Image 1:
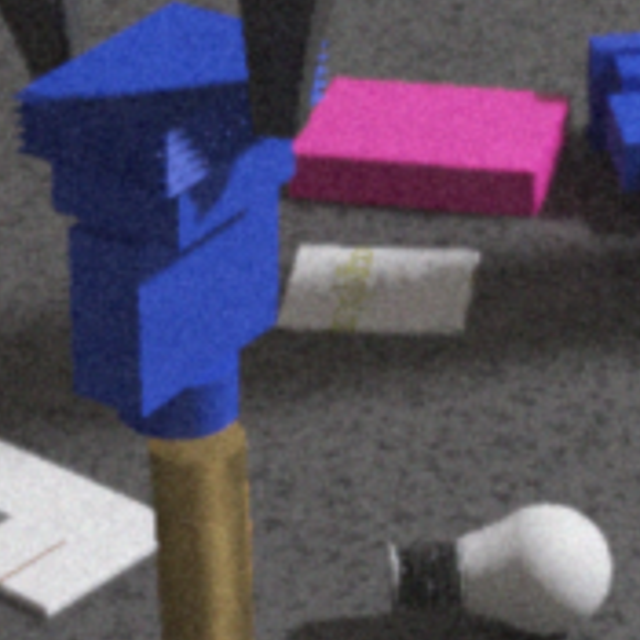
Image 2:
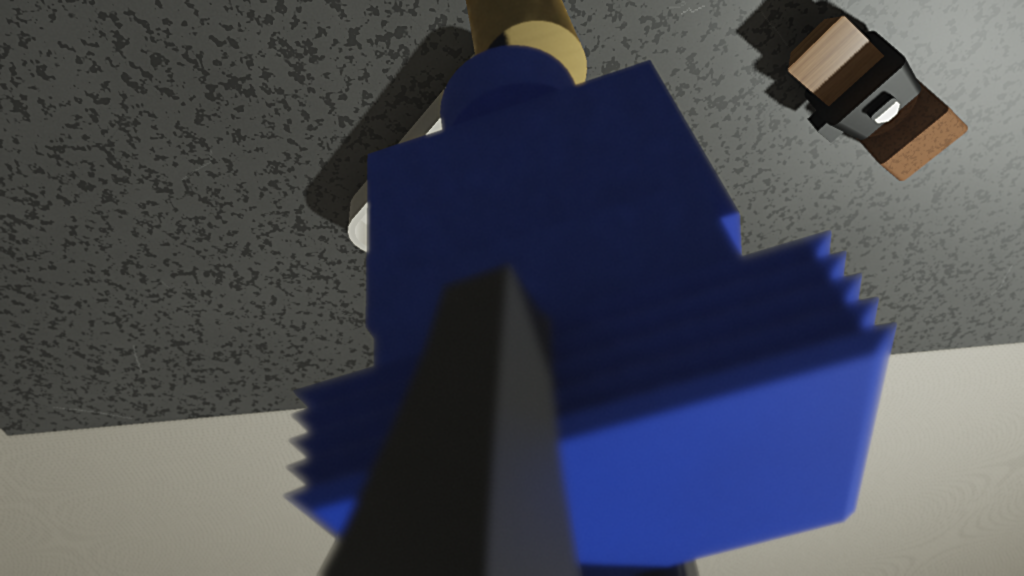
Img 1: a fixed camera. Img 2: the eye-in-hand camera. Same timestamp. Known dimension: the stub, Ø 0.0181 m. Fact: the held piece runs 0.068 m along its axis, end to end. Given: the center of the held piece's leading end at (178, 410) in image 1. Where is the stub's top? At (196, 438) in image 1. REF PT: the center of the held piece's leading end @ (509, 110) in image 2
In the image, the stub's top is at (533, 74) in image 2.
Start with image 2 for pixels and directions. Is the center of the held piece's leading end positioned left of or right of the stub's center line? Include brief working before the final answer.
Leading end at (509, 110), stub at (533, 74)
Gap along the axis ≈ 8.6 mm
Pushed straight on, it lands at (503, 84)
Its miss has a component of 31.2 px left
Scale that way ≈ 5.99 px/mm
Offset = 31.2 / 5.99 = 5.2 mm
Answer: Left

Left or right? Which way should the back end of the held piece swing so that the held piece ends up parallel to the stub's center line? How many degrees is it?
Left, 1°

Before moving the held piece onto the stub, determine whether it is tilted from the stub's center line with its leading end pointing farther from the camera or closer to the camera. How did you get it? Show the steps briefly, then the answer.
Leading end at (509, 110)
50 mm back along its center line: (573, 356)
If it were straight, that would be at (563, 349)
The difference has a component of 8.9 px farther from the camera
At about 5.87 px/mm, that's 8.9 / 5.87 = 1.5 mm
Its back end leans asin(1.5 / 50) = 2° that way, so its leading end points closer to the camera
Answer: Closer

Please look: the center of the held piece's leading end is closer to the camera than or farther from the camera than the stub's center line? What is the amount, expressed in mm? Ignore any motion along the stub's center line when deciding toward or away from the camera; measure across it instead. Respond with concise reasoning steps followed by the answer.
Image 2: leading end at (509, 110), stub at (533, 74)
Image 1: leading end at (178, 410), stub at (196, 438)
Let g be the gap along the axis, d the offset away from image 2's camera, and s the offset to the right in image 2
s ≈ -5.2 mm
In image 2 it looks 4.1 mm out along the axis: 0.47 g + 0.88 d + 0.04 s = 4.1
In image 1 it looks 5.2 mm out along the axis: 0.86 g - 0.33 d + 0.39 s = 5.2
Solving: g = 8.5 mm, d = 0.3 mm
Answer: Farther, 0.3 mm

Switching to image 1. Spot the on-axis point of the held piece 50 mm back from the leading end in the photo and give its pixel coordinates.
(173, 162)

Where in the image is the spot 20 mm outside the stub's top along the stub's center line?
(191, 343)

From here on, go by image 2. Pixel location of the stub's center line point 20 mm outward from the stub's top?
(552, 139)

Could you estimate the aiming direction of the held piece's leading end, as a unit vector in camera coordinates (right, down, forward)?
[-0.14, -0.71, 0.69]

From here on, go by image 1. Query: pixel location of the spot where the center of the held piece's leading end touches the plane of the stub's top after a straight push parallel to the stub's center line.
(180, 450)

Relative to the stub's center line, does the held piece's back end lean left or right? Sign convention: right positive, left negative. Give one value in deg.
2
